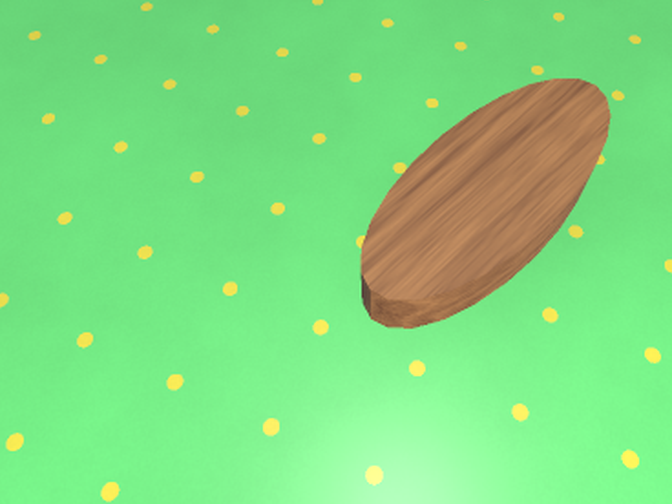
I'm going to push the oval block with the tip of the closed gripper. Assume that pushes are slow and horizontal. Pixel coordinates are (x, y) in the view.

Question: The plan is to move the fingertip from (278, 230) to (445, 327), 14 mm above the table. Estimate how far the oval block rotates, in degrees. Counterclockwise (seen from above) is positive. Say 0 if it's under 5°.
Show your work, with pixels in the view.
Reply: In the view, it goes mostly right.
The center of mass is at (488, 196). Projected to the push's height, it's at (490, 188).
The push's line passes below the center of mass.
Pushing right, below the center of mass, turns it counterclockwise.
Answer: 26
